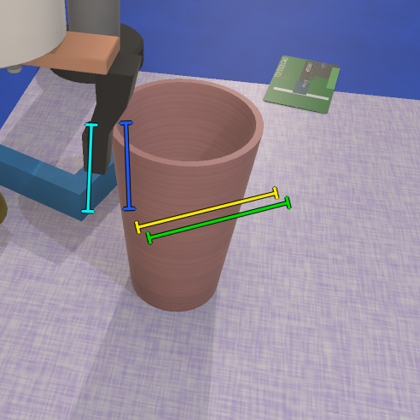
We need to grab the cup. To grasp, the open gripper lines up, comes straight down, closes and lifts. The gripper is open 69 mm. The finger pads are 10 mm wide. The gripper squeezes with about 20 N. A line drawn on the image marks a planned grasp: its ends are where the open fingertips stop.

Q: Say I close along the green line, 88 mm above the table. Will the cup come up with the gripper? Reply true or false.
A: false
